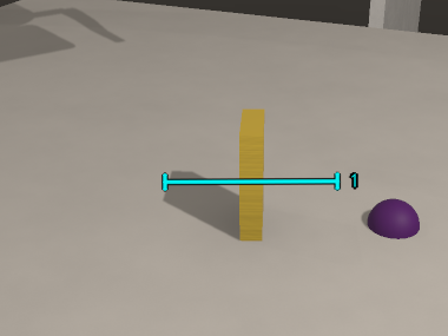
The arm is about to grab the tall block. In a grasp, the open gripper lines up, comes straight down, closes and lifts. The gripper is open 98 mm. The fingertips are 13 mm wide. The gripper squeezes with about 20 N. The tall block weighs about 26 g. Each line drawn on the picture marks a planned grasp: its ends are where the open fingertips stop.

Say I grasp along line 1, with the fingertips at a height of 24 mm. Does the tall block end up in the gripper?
Yes.
